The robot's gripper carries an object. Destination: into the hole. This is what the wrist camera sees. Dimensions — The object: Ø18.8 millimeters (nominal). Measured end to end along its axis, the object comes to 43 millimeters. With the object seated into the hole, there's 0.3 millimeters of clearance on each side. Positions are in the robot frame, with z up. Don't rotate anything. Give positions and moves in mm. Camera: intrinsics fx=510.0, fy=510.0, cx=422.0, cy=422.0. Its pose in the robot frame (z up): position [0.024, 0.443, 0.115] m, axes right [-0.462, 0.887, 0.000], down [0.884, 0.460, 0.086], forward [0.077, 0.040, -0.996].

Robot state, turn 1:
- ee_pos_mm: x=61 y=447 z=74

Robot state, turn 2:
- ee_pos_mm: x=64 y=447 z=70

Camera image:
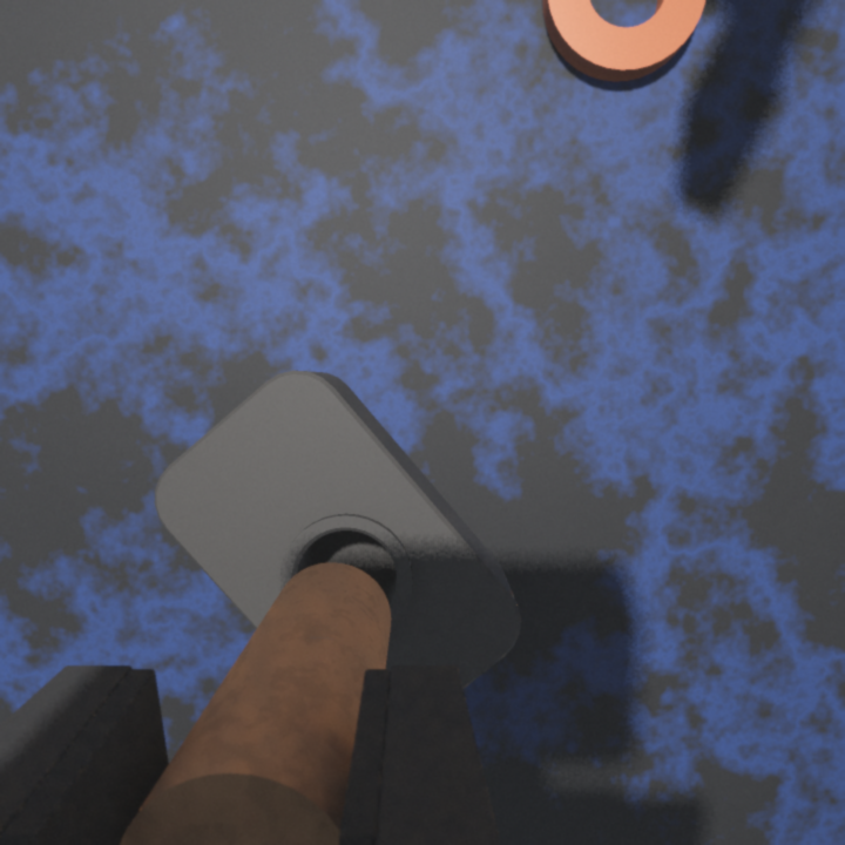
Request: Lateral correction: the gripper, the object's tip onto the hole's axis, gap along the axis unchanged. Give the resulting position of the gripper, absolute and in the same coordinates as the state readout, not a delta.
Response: x=64 y=447 z=70
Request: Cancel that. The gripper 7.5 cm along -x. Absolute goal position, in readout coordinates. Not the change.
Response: x=-11 y=447 z=70
